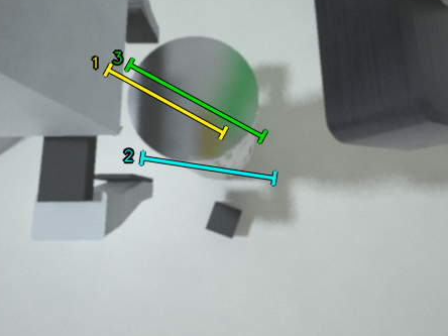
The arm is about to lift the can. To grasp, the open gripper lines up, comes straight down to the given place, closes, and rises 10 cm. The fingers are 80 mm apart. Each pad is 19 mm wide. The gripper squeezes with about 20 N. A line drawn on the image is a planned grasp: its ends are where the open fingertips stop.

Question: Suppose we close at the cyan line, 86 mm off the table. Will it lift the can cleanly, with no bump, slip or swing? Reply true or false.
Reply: false
